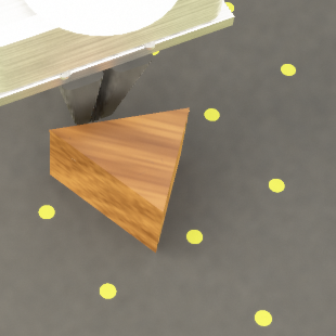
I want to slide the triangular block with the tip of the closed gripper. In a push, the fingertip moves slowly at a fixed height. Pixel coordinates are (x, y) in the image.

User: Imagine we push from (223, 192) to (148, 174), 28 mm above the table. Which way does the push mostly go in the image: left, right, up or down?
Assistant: left

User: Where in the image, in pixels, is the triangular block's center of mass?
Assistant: (131, 171)

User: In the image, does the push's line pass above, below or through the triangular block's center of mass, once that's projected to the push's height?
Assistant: Below it

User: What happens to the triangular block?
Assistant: It slides, and turns clockwise by about 30° (seen from above).
